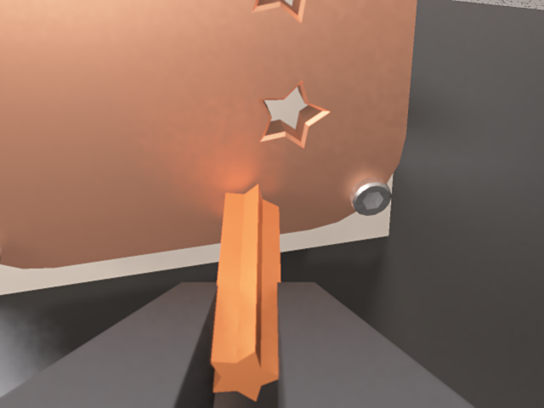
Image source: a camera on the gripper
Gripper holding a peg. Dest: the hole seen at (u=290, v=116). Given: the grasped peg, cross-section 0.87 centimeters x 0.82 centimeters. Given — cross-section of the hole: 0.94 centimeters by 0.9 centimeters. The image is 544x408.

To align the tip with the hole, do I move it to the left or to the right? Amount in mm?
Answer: right, 10.4 mm
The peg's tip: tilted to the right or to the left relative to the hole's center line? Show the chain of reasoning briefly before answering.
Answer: Tip at (249, 206)
30 mm back along its center line: (244, 353)
If it were straight, that would be at (288, 347)
The difference has a component of 43.4 px to the left
At about 8.38 px/mm, that's 43.4 / 8.38 = 5.2 mm
Its tail end leans asin(5.2 / 30) = 10° that way, so its tip points to the right
Final answer: right
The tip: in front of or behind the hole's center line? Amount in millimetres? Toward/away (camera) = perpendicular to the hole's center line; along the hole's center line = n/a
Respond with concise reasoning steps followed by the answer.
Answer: Tip at (249, 206), hole at (290, 116)
Gap along the axis ≈ 0.8 mm
Pushed straight in, it lands at (249, 203)
Its miss has a component of 68.0 px away from the viewer
Scale that way ≈ 5.58 px/mm
Offset = 68.0 / 5.58 = 12.2 mm
Final answer: behind, 12.2 mm
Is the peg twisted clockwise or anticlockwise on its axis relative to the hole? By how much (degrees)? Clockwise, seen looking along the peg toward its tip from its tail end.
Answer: clockwise, 3 degrees
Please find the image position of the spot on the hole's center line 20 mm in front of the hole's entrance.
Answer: (324, 190)
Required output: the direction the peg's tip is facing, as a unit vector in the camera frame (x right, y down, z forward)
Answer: [0.00, -0.58, 0.82]
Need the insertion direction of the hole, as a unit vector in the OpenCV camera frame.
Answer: [-0.18, -0.56, 0.81]
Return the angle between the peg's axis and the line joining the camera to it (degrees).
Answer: 35 degrees
